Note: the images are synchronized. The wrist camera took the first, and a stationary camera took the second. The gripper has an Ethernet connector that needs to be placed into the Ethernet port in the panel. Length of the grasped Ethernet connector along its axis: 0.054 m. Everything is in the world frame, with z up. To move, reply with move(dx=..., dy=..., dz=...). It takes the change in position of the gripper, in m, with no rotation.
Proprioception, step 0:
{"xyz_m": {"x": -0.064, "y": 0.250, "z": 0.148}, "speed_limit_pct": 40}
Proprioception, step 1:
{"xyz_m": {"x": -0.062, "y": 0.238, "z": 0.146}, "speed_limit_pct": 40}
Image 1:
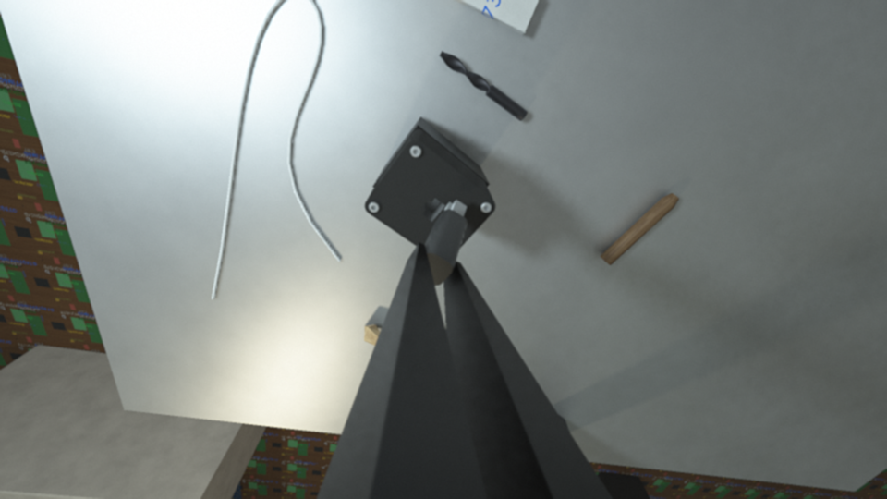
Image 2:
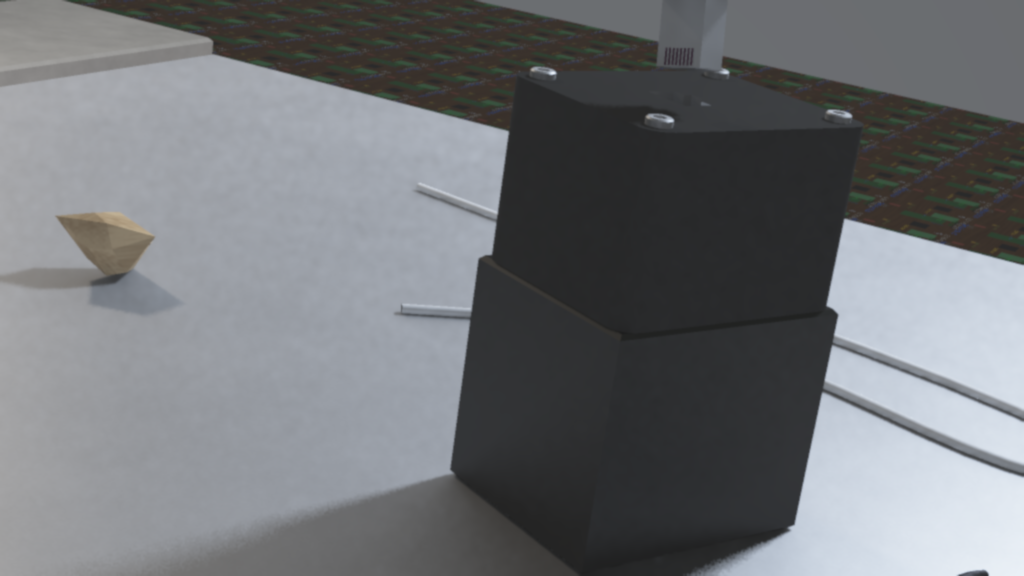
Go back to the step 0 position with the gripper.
move(dx=-0.002, dy=0.012, dz=0.002)
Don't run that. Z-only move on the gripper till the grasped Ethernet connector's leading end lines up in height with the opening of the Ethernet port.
move(dx=0.000, dy=0.000, dz=-0.009)
